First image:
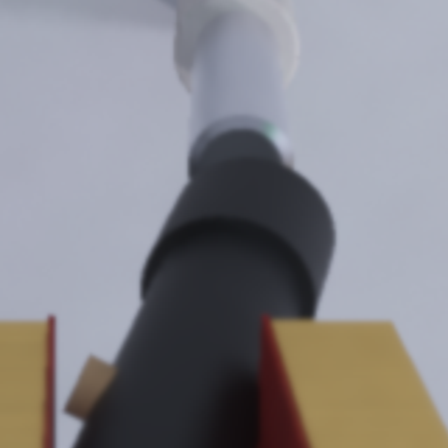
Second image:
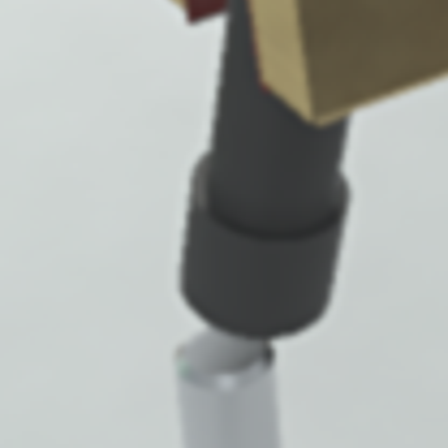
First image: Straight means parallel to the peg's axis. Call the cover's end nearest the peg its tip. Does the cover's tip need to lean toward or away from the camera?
It needs to lean away from the camera.

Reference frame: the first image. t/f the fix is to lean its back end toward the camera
true

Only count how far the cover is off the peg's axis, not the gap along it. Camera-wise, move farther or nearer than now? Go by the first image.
Nearer

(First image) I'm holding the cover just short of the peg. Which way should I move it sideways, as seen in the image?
Left.

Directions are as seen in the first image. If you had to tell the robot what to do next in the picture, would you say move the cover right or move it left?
I'd say move it left.

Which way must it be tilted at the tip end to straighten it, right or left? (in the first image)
left
